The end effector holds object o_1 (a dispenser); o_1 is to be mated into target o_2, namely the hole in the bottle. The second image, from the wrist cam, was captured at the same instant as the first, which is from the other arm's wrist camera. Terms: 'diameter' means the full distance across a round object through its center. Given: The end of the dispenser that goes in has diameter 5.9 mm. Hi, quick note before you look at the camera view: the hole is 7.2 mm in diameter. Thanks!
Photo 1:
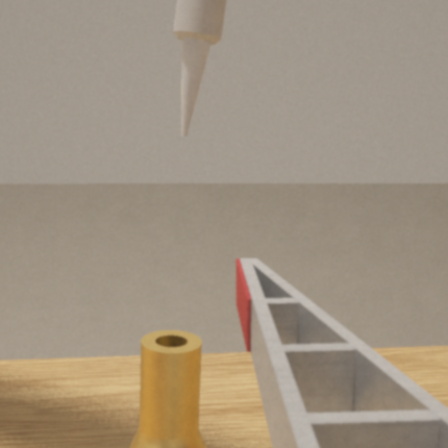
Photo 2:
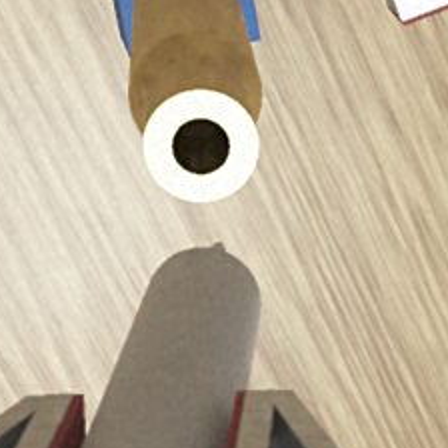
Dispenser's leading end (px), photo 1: (183, 136)
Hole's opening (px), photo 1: (171, 341)
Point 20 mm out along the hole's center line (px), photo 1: (174, 252)
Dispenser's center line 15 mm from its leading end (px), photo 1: (193, 61)
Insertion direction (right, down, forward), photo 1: [-0.04, 0.98, 0.21]
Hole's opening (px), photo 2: (201, 146)
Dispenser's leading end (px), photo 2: (219, 247)
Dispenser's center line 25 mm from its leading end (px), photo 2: (199, 319)
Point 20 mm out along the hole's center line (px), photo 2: (205, 192)
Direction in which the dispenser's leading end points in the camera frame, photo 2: [-0.04, -0.26, 0.96]
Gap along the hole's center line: 44.7 mm
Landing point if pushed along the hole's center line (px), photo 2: (205, 133)
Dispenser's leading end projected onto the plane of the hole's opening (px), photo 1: (177, 343)
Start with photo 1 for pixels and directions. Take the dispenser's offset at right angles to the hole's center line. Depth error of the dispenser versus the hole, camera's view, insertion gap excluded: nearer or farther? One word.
nearer
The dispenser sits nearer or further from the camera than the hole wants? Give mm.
Nearer, 1.1 mm.
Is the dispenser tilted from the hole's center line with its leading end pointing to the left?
Yes
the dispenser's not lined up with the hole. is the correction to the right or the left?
to the left
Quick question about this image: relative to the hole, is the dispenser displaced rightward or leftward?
It's displaced rightward.
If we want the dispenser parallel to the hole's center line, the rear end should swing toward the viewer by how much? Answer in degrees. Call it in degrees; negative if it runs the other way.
+4
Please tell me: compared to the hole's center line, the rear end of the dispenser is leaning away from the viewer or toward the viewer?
Away
